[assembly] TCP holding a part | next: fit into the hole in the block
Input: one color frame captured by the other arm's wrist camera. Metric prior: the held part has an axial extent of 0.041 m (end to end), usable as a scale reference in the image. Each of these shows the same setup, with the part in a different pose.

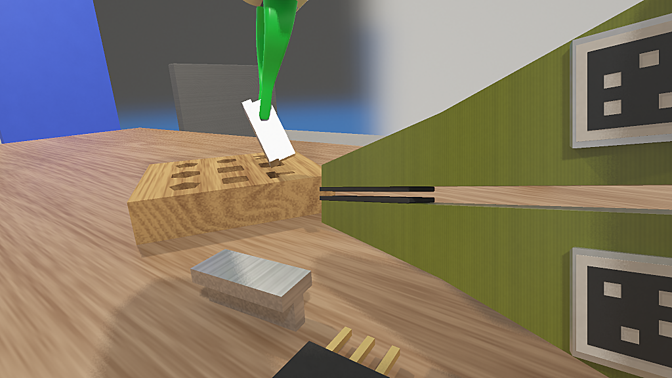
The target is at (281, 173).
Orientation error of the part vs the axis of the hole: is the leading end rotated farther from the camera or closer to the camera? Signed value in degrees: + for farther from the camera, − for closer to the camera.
-26.1
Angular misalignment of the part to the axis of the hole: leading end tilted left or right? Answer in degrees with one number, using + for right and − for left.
20.1
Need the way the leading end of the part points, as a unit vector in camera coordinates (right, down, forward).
[0.44, 0.89, -0.10]

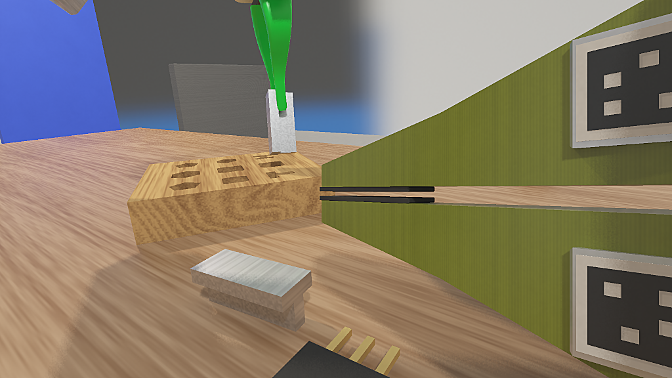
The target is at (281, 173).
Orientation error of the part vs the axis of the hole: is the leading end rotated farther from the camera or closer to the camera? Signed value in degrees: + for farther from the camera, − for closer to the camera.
-17.2
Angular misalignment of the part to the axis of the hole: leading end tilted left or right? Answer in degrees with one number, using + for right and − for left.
-1.0
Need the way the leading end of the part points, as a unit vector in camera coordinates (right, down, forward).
[0.07, 1.00, -0.01]

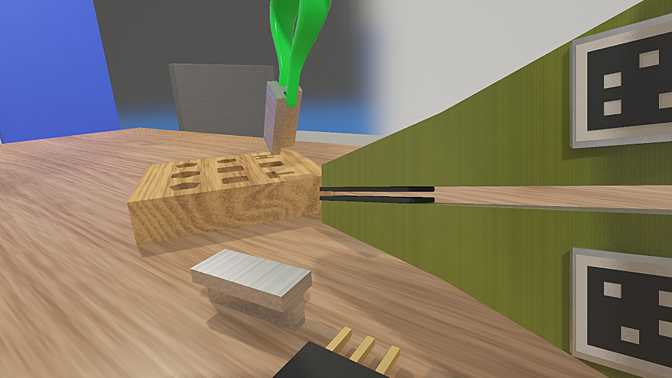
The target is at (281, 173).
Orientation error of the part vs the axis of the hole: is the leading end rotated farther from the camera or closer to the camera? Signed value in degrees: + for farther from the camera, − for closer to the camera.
31.5
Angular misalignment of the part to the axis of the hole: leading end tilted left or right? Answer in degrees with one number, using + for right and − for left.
-8.5
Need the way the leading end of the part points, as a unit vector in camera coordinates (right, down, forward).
[-0.20, 0.68, 0.71]

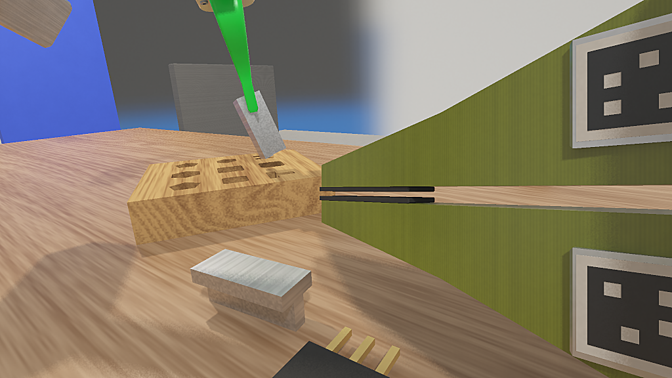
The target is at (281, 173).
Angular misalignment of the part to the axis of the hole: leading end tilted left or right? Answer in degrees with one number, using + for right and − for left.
20.4
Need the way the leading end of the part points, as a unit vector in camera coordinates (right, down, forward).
[0.39, 0.88, 0.27]

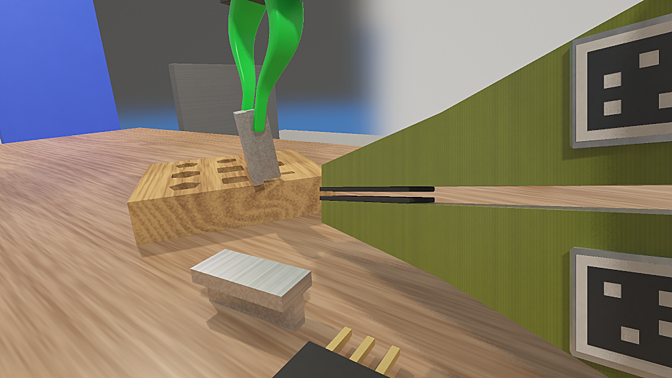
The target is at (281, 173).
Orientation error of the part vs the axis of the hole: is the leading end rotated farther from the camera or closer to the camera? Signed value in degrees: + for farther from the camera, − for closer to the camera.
1.4
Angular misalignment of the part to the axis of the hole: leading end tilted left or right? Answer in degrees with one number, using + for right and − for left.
7.4
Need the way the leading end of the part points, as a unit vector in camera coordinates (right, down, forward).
[0.16, 0.93, 0.33]

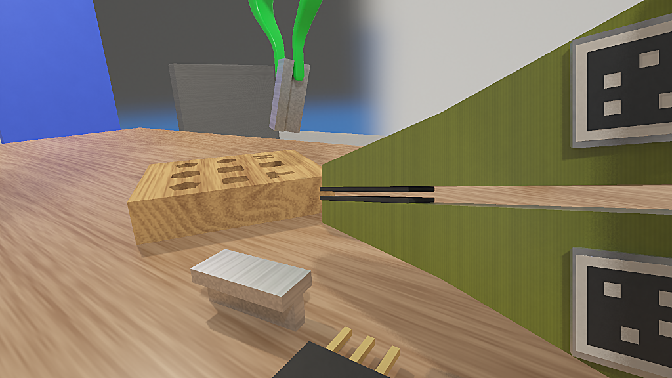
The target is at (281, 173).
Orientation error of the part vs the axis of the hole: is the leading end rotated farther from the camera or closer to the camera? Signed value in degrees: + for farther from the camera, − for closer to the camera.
-0.9
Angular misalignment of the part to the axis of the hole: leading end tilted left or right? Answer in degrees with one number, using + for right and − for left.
-13.1
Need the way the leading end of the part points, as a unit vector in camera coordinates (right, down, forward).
[-0.18, 0.95, 0.24]
